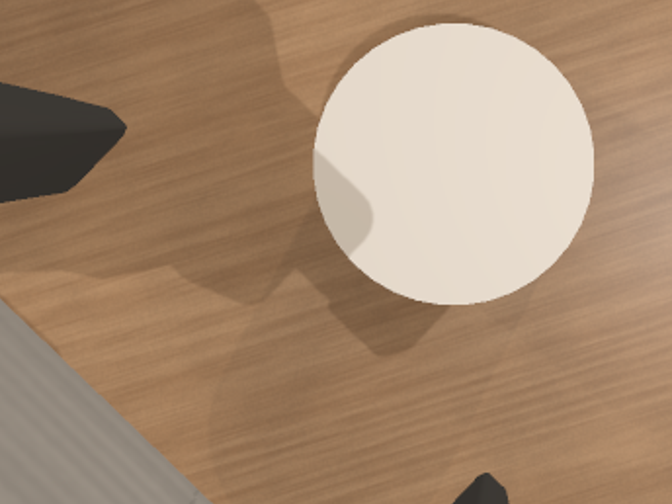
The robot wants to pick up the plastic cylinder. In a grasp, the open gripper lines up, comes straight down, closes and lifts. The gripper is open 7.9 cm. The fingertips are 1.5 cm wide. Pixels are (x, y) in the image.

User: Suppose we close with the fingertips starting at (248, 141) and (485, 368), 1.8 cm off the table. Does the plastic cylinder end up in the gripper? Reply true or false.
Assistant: false
